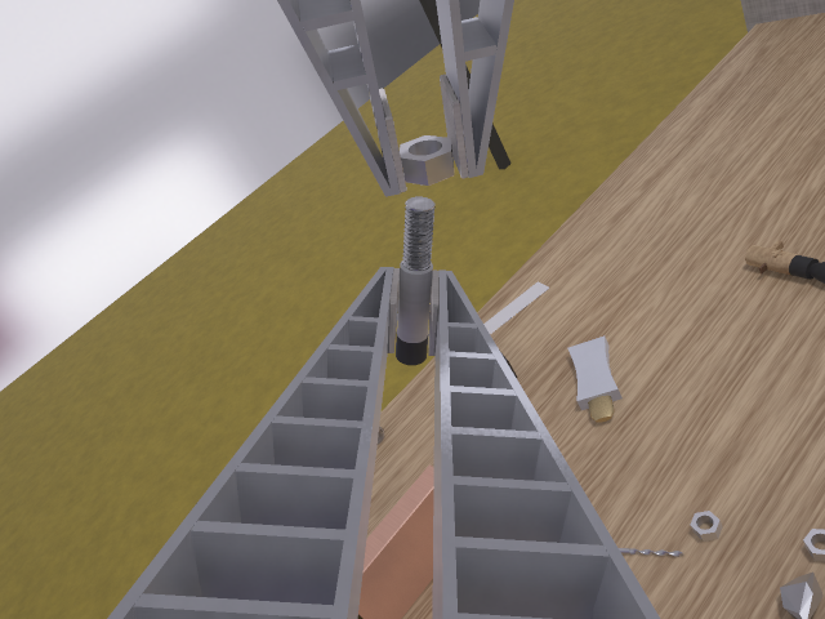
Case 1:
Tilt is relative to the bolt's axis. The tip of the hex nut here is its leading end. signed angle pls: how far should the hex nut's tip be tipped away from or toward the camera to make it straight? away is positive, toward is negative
-3°
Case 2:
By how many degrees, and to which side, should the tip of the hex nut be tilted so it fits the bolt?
11° to the left
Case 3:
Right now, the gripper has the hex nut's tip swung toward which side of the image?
Right
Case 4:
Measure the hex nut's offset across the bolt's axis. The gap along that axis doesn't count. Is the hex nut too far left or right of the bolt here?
right
